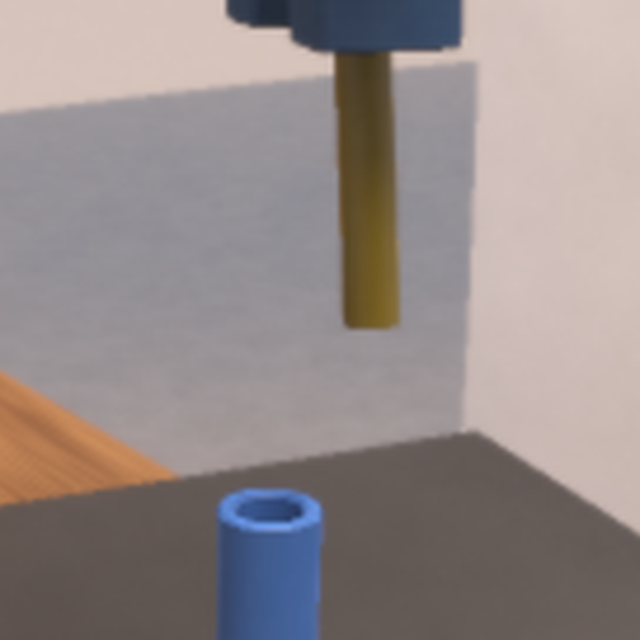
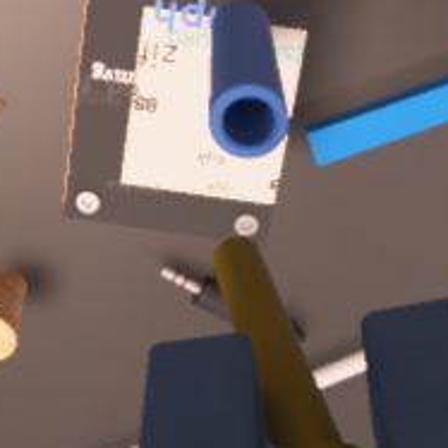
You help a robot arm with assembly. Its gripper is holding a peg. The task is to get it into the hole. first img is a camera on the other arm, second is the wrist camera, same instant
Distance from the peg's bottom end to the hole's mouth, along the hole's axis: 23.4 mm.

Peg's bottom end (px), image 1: (371, 325)
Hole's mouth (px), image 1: (269, 507)
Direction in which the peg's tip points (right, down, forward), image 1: [0.05, 0.98, 0.17]
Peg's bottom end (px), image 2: (236, 258)
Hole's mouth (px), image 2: (249, 122)
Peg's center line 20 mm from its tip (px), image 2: (265, 335)
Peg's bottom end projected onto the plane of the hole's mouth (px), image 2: (234, 187)
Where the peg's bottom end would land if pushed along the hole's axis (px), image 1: (364, 509)
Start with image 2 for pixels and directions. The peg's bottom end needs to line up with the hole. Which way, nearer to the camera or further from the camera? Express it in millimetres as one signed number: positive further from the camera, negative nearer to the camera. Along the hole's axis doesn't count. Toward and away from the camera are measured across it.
-11.1
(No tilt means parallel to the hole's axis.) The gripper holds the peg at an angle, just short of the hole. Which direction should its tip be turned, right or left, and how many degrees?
Right, 9 degrees
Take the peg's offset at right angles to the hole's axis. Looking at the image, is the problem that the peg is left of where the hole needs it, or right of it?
It's left of it.
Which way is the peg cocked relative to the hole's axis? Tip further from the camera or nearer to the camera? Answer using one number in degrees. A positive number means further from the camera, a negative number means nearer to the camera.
1
